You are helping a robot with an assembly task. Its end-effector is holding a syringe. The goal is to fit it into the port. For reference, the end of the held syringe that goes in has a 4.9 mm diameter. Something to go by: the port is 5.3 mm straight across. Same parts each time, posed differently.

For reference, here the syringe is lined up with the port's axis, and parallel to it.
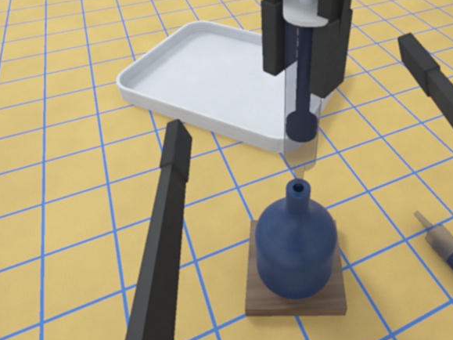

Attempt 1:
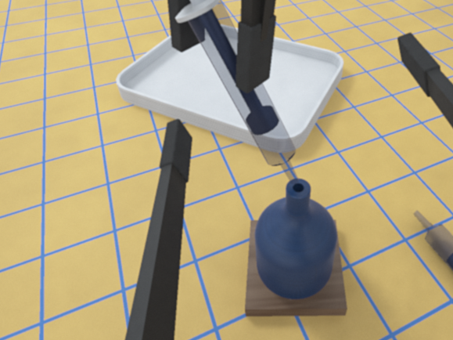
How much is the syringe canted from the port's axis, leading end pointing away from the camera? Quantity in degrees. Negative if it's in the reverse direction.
-9
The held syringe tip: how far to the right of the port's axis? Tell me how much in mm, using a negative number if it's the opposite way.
-1.8
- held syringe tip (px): x=294, y=181
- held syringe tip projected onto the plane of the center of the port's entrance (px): x=294, y=185

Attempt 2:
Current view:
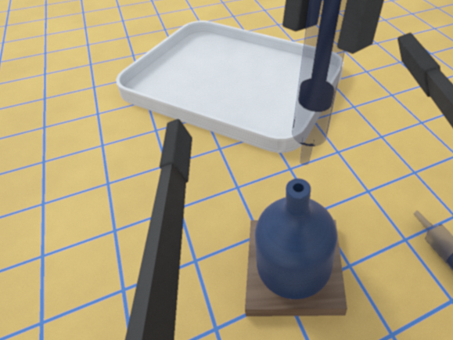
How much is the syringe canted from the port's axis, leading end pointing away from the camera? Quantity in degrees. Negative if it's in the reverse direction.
-2
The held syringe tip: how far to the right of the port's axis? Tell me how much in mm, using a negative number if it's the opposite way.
2.0
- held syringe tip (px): x=304, y=162
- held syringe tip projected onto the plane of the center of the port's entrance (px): x=302, y=192
